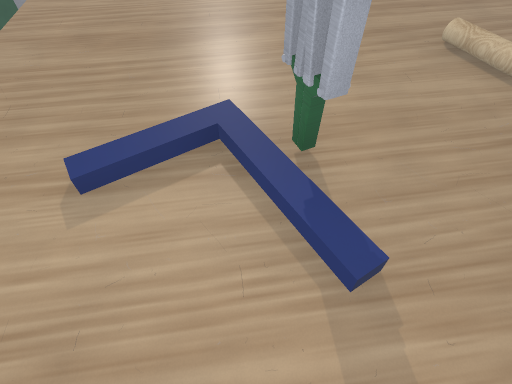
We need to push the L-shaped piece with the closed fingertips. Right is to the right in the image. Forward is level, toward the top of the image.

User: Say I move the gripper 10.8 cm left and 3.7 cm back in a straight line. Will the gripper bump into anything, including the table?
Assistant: Yes.
